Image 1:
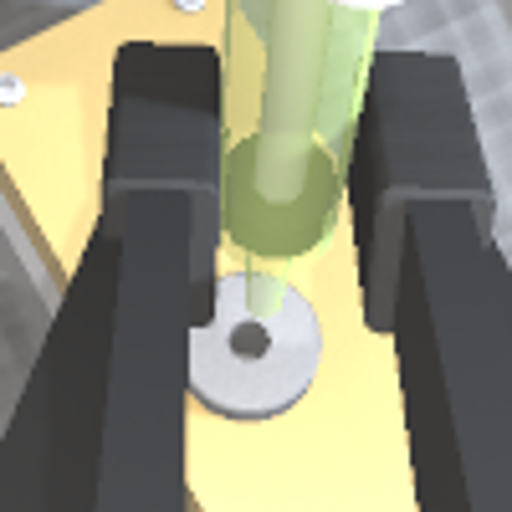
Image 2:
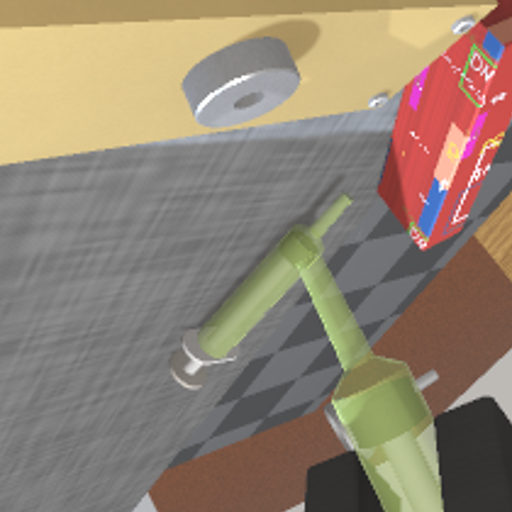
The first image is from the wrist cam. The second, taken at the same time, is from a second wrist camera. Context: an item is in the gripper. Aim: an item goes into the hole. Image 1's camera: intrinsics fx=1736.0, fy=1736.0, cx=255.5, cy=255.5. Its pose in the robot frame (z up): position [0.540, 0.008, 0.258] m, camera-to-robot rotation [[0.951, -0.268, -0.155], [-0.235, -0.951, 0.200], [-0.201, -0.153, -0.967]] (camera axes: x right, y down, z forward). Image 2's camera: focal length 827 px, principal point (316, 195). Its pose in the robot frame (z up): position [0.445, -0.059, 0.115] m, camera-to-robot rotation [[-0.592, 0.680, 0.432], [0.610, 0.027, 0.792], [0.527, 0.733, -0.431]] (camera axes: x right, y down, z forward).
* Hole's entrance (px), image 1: (249, 340)
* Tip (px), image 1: (263, 302)
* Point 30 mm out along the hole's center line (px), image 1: (260, 273)
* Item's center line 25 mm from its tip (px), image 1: (276, 199)
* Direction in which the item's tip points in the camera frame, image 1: [-0.05, 0.44, 0.90]
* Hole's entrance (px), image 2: (249, 100)
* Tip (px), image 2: (308, 258)
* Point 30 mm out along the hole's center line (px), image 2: (320, 264)
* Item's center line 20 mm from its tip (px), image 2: (365, 375)
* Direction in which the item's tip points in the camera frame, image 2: [-0.44, -0.89, 0.09]
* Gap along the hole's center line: 28.8 mm
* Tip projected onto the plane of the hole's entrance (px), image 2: (238, 98)
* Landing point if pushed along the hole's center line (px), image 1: (252, 363)

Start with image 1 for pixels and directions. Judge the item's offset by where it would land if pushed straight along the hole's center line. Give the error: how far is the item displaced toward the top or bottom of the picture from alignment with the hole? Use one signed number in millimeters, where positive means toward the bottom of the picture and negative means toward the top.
+3.0 mm

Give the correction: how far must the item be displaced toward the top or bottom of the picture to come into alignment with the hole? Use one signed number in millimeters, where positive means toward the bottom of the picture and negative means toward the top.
-3.0 mm

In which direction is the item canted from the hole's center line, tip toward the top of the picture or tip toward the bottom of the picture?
Down

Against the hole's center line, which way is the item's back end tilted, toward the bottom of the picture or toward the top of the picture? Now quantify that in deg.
Up, 8.5°

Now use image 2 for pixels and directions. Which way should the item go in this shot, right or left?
It should go right.

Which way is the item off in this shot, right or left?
It's off to the left.

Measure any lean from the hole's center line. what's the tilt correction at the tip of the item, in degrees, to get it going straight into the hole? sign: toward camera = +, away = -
-8.1°

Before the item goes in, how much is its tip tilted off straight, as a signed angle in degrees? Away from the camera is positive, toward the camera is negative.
-8.1°
